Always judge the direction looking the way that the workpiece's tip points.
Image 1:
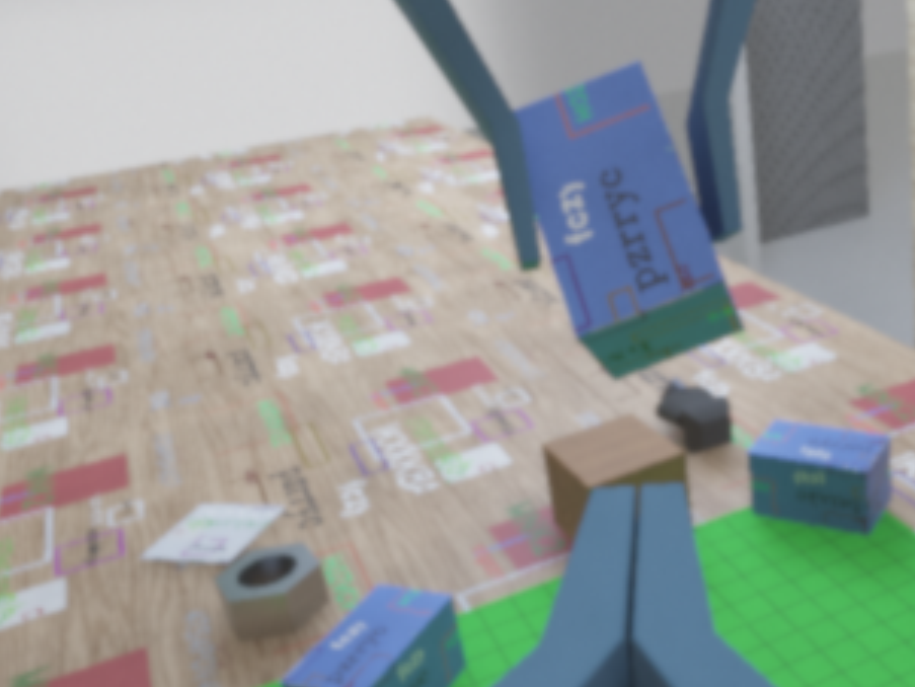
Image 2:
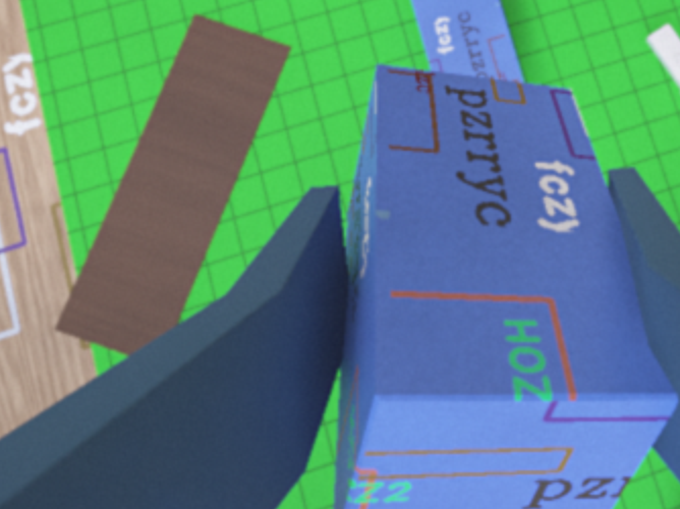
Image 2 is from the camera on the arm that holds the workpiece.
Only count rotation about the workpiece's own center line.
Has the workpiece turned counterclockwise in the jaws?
No

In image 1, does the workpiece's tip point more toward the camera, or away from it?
Toward
